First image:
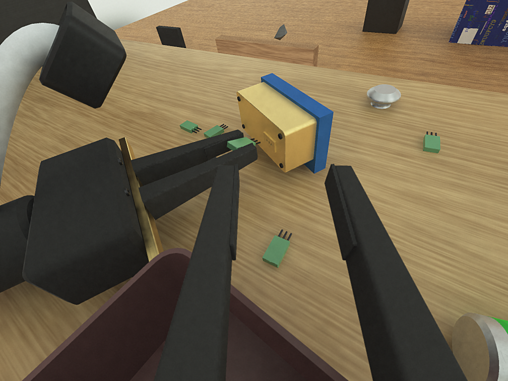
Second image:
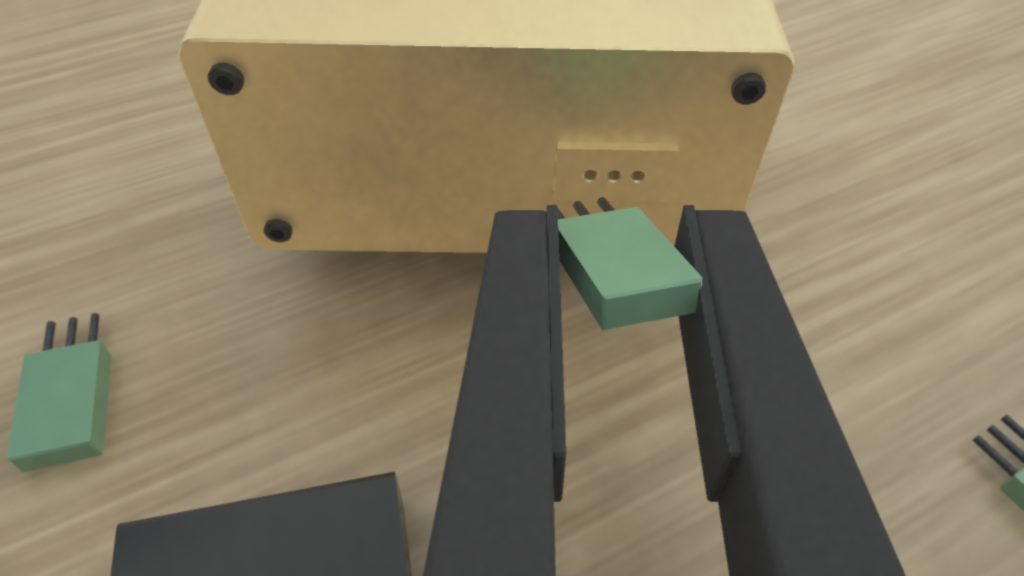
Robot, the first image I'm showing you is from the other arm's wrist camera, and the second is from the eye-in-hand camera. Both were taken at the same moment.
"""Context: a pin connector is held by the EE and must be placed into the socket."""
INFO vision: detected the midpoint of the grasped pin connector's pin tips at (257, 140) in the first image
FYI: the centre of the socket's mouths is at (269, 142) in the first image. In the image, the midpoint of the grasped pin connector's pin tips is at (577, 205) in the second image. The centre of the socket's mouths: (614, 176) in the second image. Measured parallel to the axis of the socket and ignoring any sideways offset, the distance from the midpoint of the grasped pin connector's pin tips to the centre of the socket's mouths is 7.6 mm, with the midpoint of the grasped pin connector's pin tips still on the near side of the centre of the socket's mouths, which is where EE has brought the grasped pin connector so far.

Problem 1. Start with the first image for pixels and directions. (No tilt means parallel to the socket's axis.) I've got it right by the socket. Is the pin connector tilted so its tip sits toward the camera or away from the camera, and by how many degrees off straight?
Tip away from the camera, 24°

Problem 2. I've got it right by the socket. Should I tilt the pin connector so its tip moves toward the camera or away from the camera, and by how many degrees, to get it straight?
Tip toward the camera, 24°

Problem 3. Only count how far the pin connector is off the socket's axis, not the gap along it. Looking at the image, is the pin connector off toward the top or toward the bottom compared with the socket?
It's off toward the top of the image.

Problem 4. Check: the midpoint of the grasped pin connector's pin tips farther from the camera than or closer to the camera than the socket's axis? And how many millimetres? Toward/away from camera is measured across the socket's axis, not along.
farther, 3.4 mm

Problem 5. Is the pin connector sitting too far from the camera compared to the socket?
Yes

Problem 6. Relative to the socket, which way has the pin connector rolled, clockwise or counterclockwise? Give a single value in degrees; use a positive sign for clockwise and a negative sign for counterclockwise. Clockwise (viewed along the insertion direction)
-1
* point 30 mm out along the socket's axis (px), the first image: (235, 156)
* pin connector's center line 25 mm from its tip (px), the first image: (233, 147)
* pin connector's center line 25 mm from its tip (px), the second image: (647, 298)
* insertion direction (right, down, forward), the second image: [0.00, -0.78, 0.62]
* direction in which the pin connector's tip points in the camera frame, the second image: [-0.25, -0.50, 0.83]
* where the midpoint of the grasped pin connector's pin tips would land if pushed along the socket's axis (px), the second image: (575, 167)
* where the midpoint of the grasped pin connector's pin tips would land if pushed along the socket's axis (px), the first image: (265, 137)
